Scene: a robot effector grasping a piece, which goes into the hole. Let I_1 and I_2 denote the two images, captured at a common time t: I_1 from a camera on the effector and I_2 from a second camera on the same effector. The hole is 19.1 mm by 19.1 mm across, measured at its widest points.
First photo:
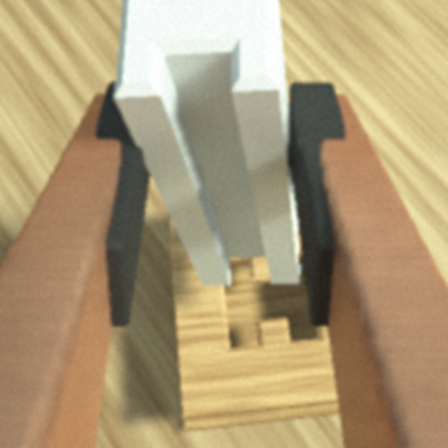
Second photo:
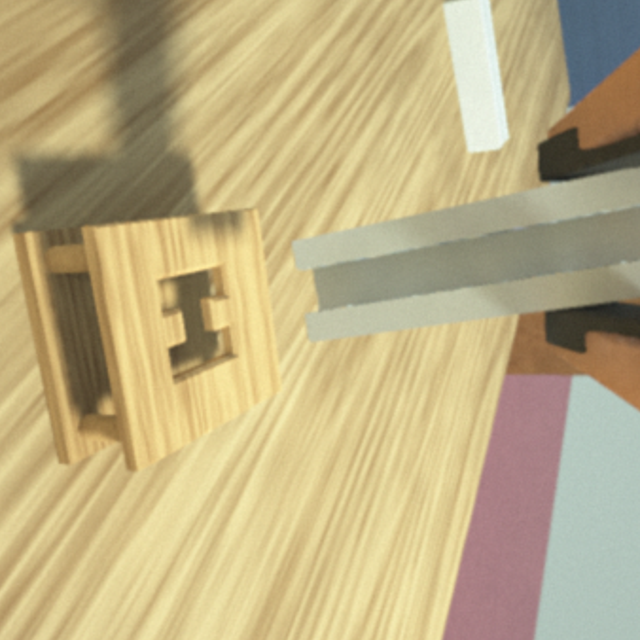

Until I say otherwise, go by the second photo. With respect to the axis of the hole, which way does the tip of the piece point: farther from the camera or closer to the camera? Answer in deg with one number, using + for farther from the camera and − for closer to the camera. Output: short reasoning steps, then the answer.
If it were straight, the piece would be seen about 60° from end-on
It's seen about 59° from end-on
Its back end leans 60 - 59 = 1° closer to the camera, so its tip points farther from the camera
So: 1

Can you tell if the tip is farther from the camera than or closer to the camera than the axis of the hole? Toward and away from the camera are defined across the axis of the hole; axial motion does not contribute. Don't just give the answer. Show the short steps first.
The second photo: tip at (321, 289), hole at (201, 319)
The first photo: tip at (250, 239), hole at (269, 298)
Let g be the gap along the axis, d the offset away from the second photo's camera, and s the offset downward in the second photo
s ≈ -5.1 mm
In the second photo it looks 22.0 mm out along the axis: 0.77 g + 0.64 d + 0.02 s = 22.0
In the first photo it looks 9.9 mm out along the axis: 0.28 g + 0.95 d + 0.13 s = 9.9
Solving: g = 25.8 mm, d = 3.5 mm
So: Farther

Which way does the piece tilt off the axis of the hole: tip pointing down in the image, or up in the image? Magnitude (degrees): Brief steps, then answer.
Tip at (321, 289)
50 mm back along its center line: (593, 241)
If it were straight, that would be at (597, 277)
The difference has a component of 36.0 px up in the image
At about 6.38 px/mm, that's 36.0 / 6.38 = 5.6 mm
Its back end leans asin(5.6 / 50) = 6° that way, so its tip points down in the image
So: 6° down

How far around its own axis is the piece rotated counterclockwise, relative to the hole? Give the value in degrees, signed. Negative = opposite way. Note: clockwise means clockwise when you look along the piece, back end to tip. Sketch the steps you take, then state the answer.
Across its tip, its midline runs from (314, 247) to (328, 330)
Matched to the hole, that would run from (312, 247) to (331, 329)
So it's rolled about 6° clockwise
So: -6

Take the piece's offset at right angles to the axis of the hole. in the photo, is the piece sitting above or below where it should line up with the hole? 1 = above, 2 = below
1
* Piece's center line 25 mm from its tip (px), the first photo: (238, 189)
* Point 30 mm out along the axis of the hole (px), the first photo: (277, 251)
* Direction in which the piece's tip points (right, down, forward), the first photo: [0.10, 0.52, 0.85]
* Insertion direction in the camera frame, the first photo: [-0.02, 0.53, 0.85]
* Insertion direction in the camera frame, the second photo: [-0.91, 0.02, 0.41]
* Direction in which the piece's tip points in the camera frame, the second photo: [-0.89, 0.13, 0.43]
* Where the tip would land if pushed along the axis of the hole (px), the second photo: (211, 293)
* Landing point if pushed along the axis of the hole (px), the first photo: (246, 280)
